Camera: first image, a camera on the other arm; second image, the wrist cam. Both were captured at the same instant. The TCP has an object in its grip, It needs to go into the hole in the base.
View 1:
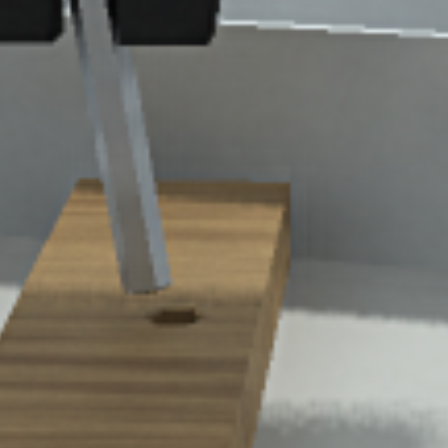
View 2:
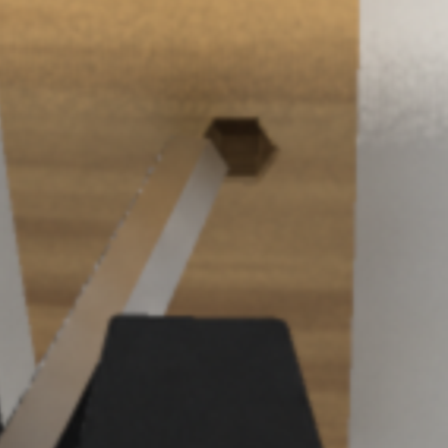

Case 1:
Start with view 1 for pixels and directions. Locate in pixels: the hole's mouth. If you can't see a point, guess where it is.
(175, 316)
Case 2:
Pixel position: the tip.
(147, 289)
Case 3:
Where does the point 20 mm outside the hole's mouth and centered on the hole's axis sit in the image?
(169, 140)
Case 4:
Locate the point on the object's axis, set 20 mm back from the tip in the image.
(115, 111)
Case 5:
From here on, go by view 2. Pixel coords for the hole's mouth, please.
(235, 150)
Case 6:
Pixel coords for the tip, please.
(192, 162)
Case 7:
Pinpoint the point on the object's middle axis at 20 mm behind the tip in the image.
(117, 311)
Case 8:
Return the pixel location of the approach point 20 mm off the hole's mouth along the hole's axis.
(218, 310)
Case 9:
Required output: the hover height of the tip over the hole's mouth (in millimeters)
2.9
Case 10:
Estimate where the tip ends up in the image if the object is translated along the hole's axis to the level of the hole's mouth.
(195, 143)
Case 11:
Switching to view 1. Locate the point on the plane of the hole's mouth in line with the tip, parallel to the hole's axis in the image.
(148, 313)
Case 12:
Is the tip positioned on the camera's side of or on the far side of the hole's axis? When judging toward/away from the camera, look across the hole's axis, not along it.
Far side
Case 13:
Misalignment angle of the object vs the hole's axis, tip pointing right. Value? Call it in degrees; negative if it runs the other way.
8
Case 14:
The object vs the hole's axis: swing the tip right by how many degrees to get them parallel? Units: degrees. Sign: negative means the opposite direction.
-8
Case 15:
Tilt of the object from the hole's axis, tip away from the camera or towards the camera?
Towards
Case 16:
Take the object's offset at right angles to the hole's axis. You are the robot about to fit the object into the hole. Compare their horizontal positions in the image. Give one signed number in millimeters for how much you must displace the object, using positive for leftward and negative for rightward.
-3.0 mm
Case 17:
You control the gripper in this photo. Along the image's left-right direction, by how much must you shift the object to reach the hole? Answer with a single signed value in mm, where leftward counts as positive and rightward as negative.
-3.0 mm
